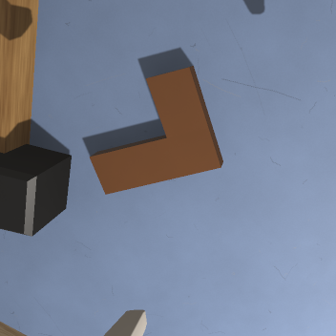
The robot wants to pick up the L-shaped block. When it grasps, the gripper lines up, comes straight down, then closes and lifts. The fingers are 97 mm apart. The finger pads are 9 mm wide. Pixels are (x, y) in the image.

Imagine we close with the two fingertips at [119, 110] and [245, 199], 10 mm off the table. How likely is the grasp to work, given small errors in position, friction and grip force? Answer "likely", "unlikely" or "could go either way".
could go either way
